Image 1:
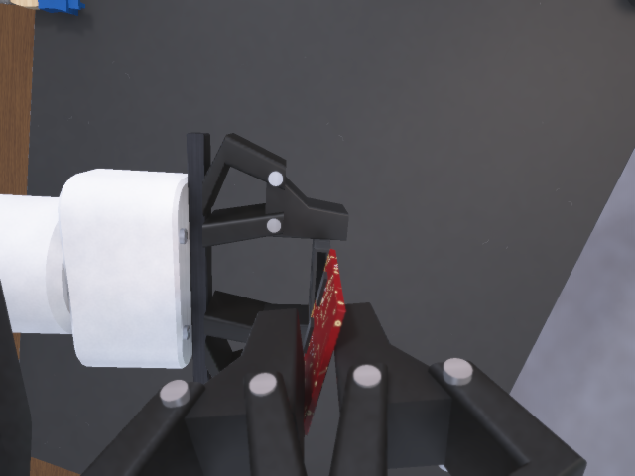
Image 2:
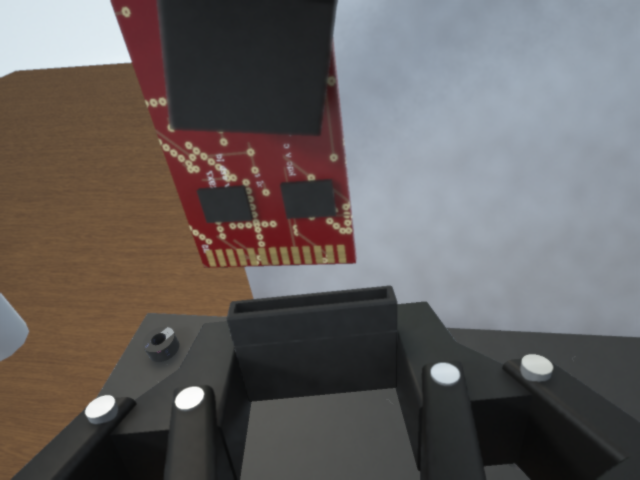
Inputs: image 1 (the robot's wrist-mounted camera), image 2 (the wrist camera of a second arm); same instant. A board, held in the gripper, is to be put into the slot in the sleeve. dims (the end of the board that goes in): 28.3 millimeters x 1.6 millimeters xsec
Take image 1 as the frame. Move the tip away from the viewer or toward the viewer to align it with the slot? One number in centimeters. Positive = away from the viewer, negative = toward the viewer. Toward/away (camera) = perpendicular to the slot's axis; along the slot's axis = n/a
0.5

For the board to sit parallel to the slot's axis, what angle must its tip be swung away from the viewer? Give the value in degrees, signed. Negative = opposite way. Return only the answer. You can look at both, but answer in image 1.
-2.8

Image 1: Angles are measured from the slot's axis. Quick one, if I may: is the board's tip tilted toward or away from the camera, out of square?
Away

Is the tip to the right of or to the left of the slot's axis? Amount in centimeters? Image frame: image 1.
0.0 cm

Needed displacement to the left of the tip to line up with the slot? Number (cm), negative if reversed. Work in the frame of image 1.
0.0

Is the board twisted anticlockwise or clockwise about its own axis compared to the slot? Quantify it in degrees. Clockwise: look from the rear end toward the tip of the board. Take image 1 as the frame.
11.2° clockwise

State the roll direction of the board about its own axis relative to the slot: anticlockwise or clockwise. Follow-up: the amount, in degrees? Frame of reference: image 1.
11.2° clockwise

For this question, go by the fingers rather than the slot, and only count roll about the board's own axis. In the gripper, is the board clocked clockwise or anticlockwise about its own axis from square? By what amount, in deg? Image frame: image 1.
20.0° clockwise
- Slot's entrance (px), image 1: (319, 295)
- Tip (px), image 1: (320, 292)
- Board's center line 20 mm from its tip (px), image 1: (320, 322)
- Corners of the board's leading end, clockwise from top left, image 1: (330, 248), (335, 249), (310, 334), (305, 333)
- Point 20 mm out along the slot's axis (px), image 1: (320, 325)
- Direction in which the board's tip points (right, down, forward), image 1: [0.01, -0.25, 0.97]
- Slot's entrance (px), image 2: (311, 300)
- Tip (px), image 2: (278, 263)
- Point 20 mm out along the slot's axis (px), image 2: (298, 206)
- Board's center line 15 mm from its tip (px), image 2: (260, 187)
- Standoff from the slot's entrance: 0.9 cm
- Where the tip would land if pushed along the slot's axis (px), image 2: (285, 304)
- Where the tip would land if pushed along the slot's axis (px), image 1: (319, 281)

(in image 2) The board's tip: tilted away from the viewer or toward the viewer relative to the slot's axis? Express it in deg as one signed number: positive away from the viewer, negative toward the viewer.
0.9
